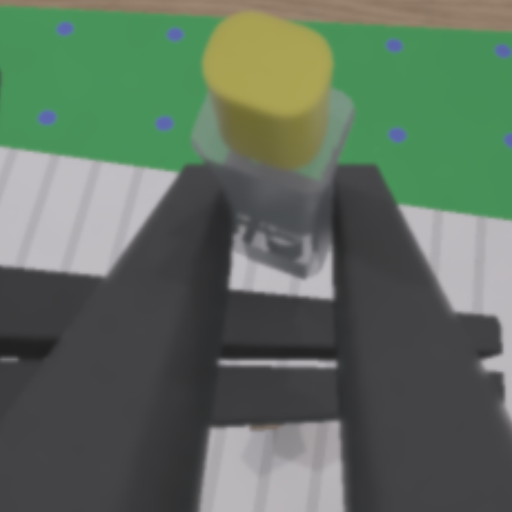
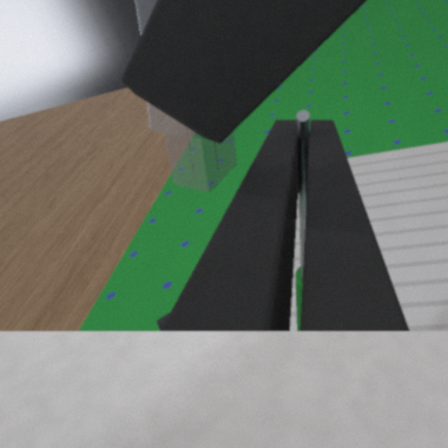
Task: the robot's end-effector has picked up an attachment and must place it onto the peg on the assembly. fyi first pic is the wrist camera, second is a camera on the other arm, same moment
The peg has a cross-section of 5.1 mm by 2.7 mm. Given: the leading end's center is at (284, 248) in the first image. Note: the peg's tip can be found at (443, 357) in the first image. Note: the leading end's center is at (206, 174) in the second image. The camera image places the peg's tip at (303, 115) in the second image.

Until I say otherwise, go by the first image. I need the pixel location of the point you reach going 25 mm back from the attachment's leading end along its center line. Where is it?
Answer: (280, 200)

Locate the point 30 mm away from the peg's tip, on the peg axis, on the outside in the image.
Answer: (485, 327)

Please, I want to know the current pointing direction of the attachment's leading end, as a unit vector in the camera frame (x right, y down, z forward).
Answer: [0.02, 0.24, 0.97]

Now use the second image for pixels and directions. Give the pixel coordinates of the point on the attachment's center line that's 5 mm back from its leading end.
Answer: (203, 149)

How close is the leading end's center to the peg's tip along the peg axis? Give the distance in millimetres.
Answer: 0.4 mm

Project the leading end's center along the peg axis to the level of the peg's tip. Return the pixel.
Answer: (207, 176)

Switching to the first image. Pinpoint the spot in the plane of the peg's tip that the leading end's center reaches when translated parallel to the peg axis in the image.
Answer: (284, 249)

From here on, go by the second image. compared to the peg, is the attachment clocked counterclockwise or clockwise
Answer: clockwise

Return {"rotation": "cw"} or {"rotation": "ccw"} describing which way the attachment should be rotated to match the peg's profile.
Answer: {"rotation": "ccw"}

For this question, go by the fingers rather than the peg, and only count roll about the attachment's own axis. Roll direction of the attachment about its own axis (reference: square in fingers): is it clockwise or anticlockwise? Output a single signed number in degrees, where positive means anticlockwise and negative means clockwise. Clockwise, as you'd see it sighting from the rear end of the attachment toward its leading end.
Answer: -20.1

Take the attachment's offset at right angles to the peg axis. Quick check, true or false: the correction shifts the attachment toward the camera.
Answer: False

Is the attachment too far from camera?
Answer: No

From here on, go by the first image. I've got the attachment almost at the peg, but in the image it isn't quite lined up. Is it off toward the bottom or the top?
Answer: top

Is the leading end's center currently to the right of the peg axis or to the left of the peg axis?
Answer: left

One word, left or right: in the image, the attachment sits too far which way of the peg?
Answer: left
